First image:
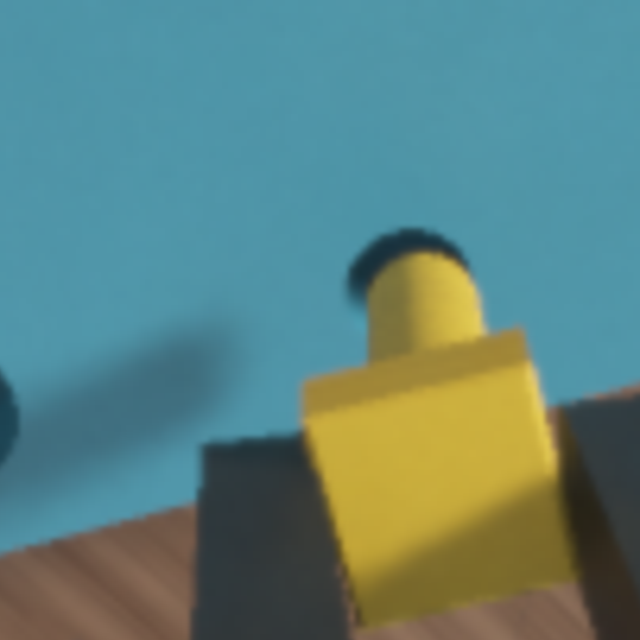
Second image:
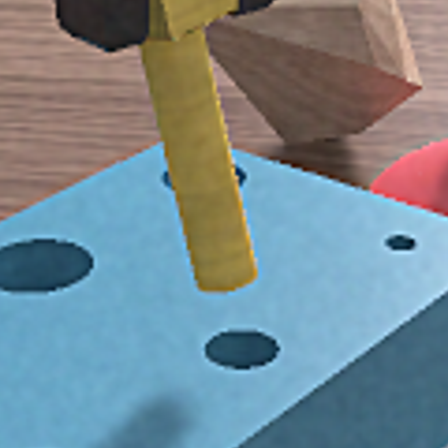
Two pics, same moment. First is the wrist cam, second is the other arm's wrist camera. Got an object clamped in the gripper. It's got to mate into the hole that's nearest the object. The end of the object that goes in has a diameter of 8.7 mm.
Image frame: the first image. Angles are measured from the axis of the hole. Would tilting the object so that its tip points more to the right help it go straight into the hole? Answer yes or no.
no
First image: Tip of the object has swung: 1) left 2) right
2
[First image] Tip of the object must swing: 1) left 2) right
1
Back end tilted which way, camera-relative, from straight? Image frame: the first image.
Toward the camera.
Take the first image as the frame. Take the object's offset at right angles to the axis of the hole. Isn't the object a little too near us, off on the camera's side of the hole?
Yes
